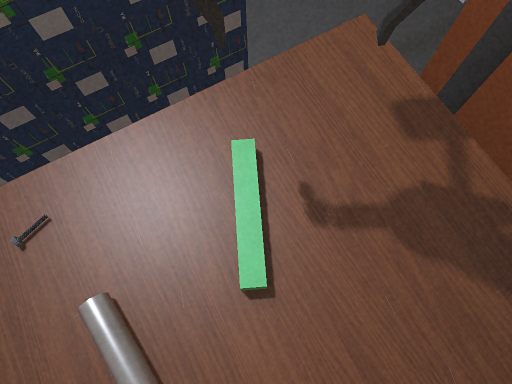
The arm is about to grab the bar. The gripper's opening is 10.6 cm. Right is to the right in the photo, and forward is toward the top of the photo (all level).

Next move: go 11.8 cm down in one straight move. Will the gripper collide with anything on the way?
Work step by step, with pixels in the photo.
Path of the gripper's tip: (301, 39) to (288, 125)
Height above the table: 16.0 cm to 4.2 cm
Nothing is in the way.
Answer: No
